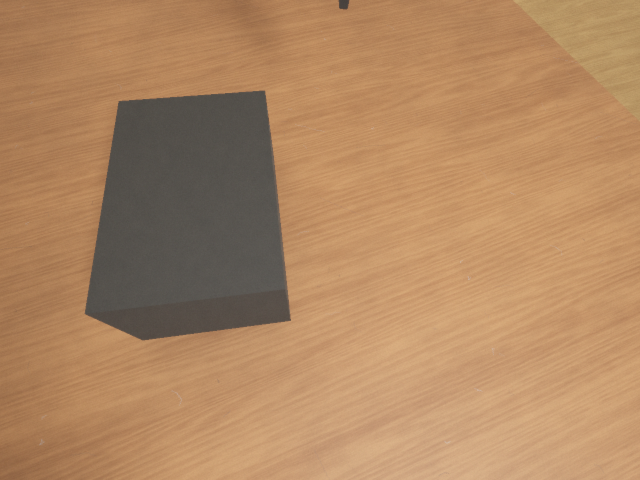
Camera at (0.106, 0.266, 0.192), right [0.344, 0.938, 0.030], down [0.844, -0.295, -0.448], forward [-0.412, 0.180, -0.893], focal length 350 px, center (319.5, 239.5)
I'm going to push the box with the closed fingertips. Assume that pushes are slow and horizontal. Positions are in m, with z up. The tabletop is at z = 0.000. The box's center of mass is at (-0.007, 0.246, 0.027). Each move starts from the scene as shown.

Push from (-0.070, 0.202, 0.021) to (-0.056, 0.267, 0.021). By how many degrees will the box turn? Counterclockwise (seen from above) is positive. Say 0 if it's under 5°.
-34

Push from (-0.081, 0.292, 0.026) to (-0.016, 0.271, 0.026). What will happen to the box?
It slides, and turns clockwise by about 20° (seen from above).

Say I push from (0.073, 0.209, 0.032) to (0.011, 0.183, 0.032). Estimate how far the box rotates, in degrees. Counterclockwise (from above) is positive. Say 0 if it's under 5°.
-28

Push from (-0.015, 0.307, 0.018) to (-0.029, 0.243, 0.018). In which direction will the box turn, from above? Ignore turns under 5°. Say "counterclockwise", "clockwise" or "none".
counterclockwise

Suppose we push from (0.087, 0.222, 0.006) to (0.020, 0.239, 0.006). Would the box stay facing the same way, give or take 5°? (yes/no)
yes

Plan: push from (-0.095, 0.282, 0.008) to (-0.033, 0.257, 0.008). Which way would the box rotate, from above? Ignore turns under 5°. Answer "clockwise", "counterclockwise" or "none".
none
